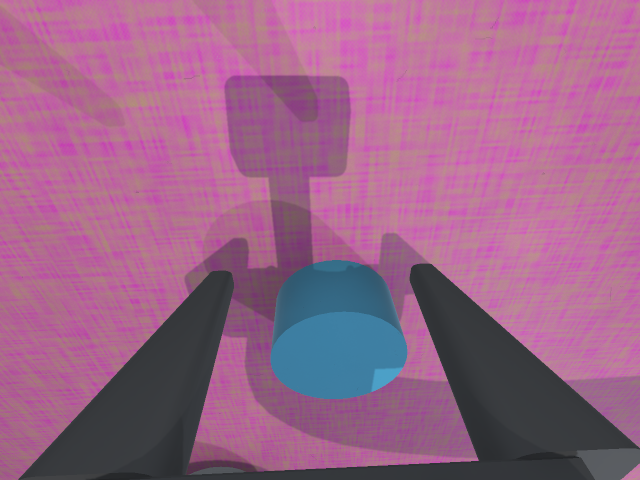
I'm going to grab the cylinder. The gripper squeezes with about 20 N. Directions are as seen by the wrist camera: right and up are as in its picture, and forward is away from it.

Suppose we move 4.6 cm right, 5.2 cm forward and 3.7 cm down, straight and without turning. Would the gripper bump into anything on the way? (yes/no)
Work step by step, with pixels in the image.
Path of the gripper's tip: (322, 276) to (413, 338)
Height above the table: 4.4 cm to 2.2 cm
After 3.6 cm, a finger hits the cylinder at (297, 323).
Answer: yes

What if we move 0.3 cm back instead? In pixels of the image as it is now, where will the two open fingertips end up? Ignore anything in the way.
(230, 280) and (412, 274)

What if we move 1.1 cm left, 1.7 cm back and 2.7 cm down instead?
(178, 380) and (387, 371)

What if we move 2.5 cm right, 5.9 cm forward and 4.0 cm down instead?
(310, 342) and (426, 338)
